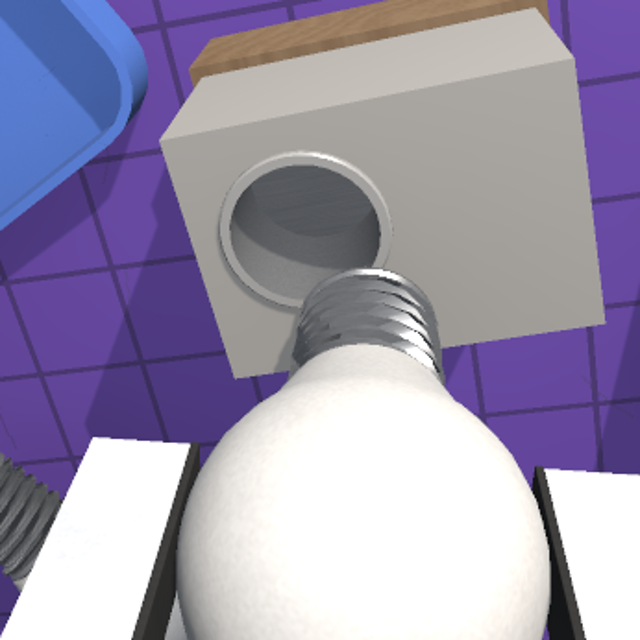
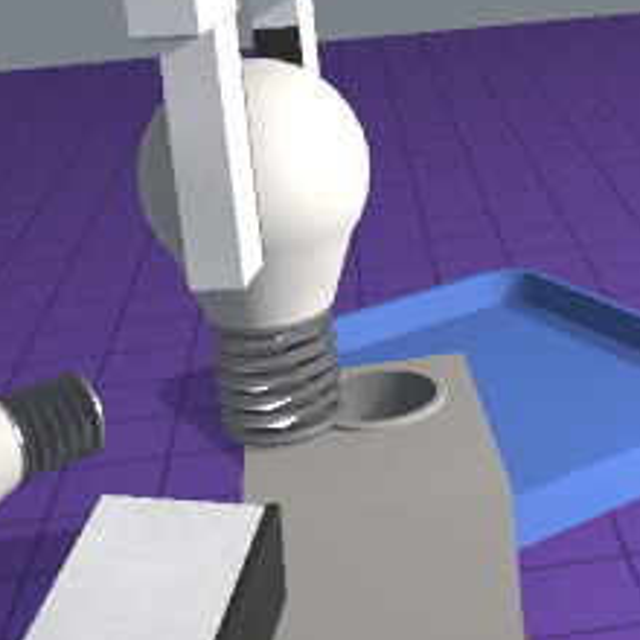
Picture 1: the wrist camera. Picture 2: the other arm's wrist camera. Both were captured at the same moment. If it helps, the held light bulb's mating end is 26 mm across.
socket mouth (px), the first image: [304, 234]
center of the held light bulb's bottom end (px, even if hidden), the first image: [367, 324]
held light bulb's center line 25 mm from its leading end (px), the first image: [365, 410]
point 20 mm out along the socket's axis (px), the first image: [294, 291]
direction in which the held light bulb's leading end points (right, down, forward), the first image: [0.08, -0.41, 0.91]
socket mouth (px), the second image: [376, 394]
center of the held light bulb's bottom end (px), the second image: [283, 421]
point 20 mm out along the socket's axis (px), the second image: [367, 308]
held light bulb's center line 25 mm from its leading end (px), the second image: [271, 309]
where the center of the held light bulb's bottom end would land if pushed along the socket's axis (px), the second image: [283, 421]
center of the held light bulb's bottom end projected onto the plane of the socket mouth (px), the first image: [367, 324]
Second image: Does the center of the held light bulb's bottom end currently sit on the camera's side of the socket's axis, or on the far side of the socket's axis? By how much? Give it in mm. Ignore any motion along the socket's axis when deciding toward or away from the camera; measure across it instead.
7 mm to the camera's side
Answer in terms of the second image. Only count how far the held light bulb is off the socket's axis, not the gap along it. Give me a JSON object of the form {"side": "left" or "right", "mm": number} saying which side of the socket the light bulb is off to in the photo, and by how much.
{"side": "left", "mm": 20}
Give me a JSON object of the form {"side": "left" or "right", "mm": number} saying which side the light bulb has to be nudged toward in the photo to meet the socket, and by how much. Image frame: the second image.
{"side": "right", "mm": 20}
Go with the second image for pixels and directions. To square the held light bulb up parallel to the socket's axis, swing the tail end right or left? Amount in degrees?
0 deg
